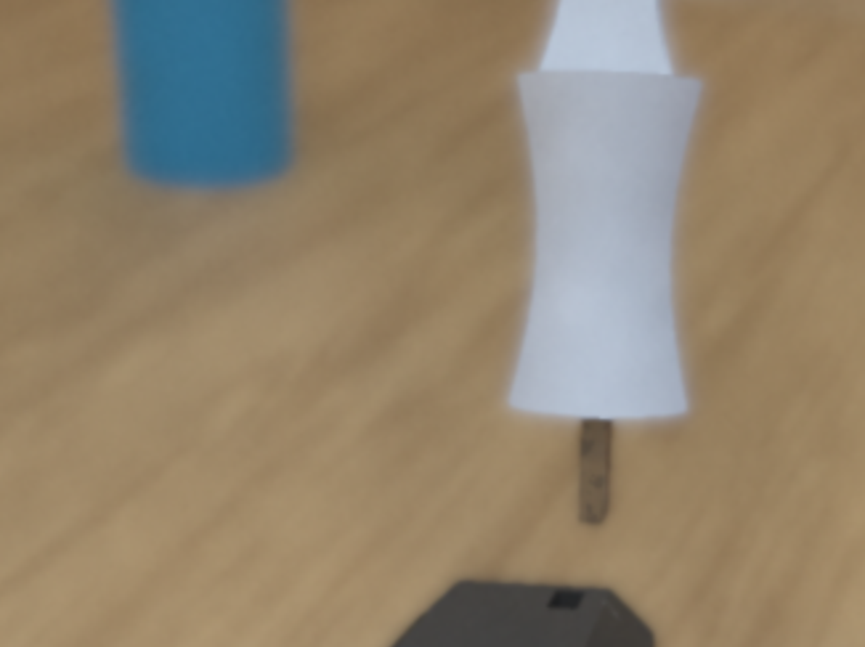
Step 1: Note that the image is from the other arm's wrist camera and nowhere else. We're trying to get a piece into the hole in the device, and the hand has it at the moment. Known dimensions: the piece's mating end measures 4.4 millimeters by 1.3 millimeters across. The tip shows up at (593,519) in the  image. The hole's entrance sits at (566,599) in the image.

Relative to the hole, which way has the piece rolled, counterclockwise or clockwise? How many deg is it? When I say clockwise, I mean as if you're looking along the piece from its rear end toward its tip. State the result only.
0°
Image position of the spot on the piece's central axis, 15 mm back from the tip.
(605,209)
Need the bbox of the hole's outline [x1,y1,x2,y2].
[545, 589, 586, 609]
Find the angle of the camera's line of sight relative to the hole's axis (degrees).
78
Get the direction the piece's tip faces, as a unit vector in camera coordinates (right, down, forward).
[-0.03, 0.97, 0.24]
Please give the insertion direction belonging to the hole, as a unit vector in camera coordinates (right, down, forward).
[-0.03, 0.97, 0.24]
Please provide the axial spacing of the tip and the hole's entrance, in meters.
0.0042
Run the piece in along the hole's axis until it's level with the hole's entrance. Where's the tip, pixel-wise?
(590,600)
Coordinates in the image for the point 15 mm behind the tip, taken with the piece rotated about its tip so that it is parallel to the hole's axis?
(605,209)
